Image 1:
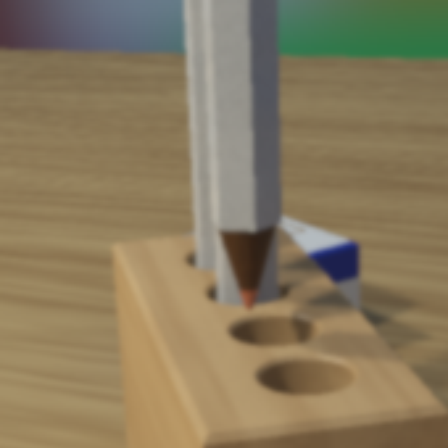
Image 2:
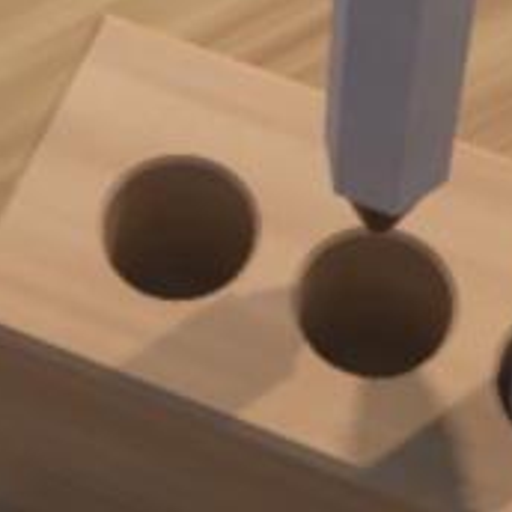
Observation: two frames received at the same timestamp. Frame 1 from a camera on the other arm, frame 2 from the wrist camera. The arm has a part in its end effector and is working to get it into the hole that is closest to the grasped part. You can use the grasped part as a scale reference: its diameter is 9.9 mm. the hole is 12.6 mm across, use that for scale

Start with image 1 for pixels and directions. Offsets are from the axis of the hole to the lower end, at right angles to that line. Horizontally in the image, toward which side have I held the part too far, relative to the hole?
The left.
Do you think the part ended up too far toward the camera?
Yes
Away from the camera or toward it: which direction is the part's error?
Toward the camera.
